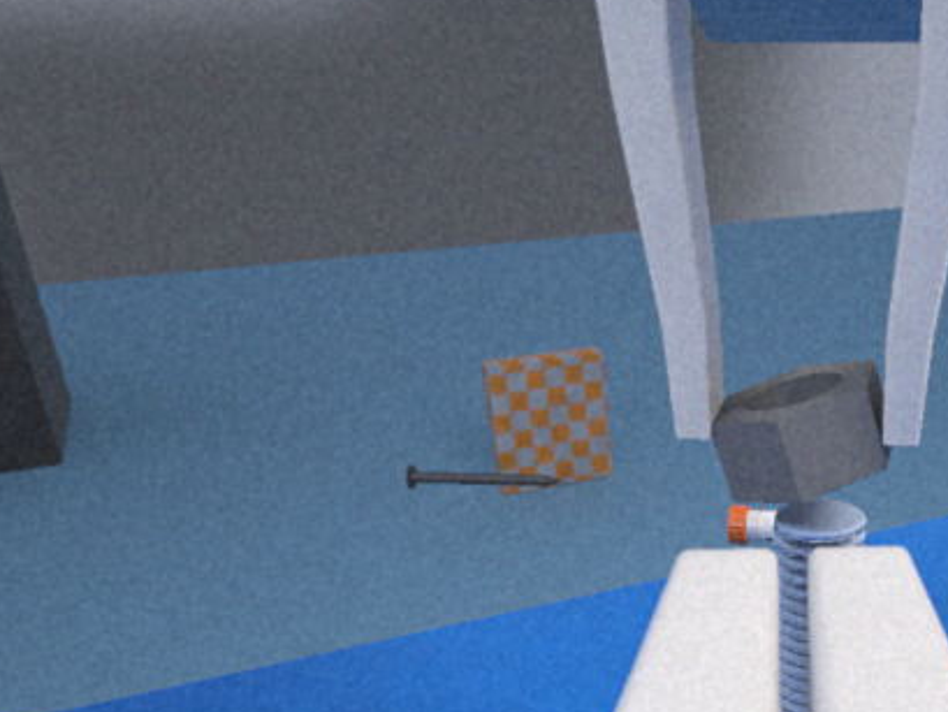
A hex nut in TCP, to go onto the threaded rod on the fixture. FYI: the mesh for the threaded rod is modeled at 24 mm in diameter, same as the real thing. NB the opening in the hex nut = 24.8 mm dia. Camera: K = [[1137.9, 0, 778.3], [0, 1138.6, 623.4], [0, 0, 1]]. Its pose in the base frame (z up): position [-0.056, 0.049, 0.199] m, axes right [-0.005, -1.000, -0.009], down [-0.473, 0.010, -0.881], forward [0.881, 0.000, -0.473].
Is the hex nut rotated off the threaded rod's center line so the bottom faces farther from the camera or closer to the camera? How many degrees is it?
closer, 2°
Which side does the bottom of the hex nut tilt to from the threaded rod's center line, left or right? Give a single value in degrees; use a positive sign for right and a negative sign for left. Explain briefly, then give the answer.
Bottom at [815, 469]
20 mm back along its center line: [793, 392]
If it were straight, that would be at [815, 390]
The difference has a component of 22.8 px left
At about 4.19 px/mm, that's 22.8 / 4.19 = 5.4 mm
Its back end leans asin(5.4 / 20) = 16° that way, so its bottom points right
=> 16
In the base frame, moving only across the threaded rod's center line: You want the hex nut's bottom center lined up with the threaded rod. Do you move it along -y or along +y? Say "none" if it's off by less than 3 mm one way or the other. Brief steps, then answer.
Move right ≈ 1.1 mm, along [-0.04, -1.00, 0.00]
Move farther from the camera ≈ -0.5 mm, along [1.00, -0.04, 0.00]
y: 1.1 × -1.0 + -0.5 × -0.04 = -1.1 mm
=> none
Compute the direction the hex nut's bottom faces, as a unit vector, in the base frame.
[-0.04, -0.27, -0.96]
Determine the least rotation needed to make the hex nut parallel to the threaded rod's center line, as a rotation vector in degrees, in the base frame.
[16, -2, 0]
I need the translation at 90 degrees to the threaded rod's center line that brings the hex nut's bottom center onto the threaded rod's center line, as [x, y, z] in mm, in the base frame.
[-0.6, -1.1, 0.0]
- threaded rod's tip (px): [819, 515]
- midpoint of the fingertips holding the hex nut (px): [800, 427]
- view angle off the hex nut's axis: 72°
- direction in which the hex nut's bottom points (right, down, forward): [0.28, 0.86, 0.42]
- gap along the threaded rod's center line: 12.0 mm
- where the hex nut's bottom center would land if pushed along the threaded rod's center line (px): [815, 514]
